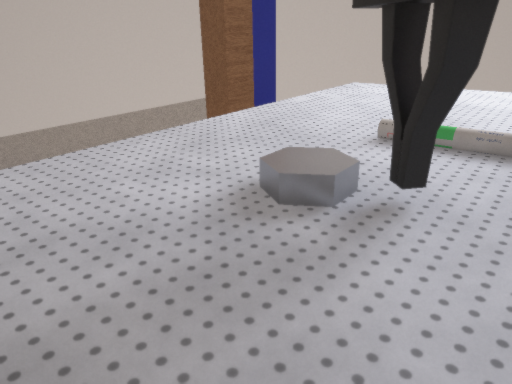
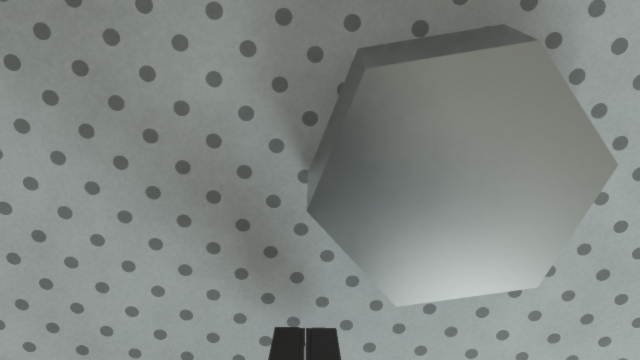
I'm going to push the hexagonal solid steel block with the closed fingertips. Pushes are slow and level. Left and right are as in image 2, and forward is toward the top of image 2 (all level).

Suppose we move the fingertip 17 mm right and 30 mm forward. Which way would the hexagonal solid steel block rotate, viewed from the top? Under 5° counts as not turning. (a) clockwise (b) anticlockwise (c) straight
c

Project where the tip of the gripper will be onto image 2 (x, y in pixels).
(384, 233)
